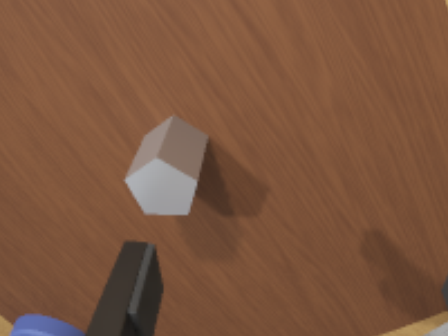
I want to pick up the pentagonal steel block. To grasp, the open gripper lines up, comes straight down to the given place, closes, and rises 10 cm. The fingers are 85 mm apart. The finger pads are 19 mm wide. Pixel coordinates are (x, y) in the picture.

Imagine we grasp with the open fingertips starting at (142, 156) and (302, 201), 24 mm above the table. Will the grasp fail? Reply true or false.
true
